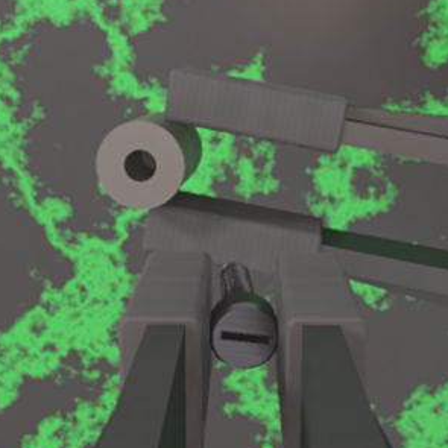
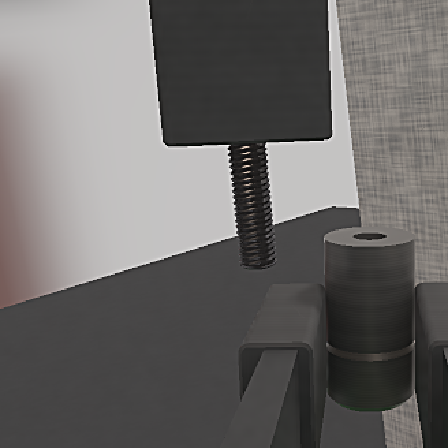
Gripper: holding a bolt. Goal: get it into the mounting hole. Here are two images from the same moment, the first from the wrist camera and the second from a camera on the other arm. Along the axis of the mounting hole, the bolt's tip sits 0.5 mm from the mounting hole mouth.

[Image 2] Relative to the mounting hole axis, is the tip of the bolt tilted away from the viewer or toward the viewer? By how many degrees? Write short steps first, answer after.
If it were straight, the bolt would be seen about 76° from end-on
It's seen about 68° from end-on
Its tail end leans 76 - 68 = 8° toward the viewer, so its tip points away from the viewer
Answer: away, 8 deg
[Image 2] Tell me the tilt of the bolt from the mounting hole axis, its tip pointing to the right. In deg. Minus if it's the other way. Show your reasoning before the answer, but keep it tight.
Tip at [258, 263]
10 mm back along its center line: [252, 203]
If it were straight, that would be at [255, 201]
The difference has a component of 2.7 px to the left
At about 6.5 px/mm, that's 2.7 / 6.5 = 0.4 mm
Its tail end leans asin(0.4 / 10) = 2° that way, so its tip points to the right
Answer: 2
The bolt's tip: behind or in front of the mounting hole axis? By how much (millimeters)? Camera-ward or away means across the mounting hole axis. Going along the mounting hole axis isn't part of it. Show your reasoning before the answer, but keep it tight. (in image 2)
Image 2: tip at [258, 263], mounting hole at [369, 236]
Image 1: tip at [234, 275], mounting hole at [140, 165]
Let g be the gap along the axis, d the offset away from image 2's camera, and s the offset to the right in image 2
s ≈ -19.2 mm
In image 2 it looks -4.2 mm out along the axis: 0.98 g + 0.22 d + 0.01 s = -4.2
In image 1 it looks -2.9 mm out along the axis: 0.22 g + 0.74 d - 0.63 s = -2.9
Solving: g = 0.5 mm, d = -20.4 mm
Answer: in front, 20.4 mm
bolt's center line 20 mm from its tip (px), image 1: [240, 309]
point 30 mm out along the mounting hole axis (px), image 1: [105, 189]
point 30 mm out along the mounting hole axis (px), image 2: [368, 71]
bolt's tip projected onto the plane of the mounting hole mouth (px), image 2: [258, 266]
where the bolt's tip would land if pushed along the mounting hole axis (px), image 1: [234, 274]
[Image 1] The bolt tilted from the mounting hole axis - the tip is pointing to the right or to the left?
left
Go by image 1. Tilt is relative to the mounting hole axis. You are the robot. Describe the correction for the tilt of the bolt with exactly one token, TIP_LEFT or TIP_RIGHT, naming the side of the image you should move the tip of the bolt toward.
TIP_RIGHT
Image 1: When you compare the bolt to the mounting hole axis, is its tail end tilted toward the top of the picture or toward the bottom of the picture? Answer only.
down
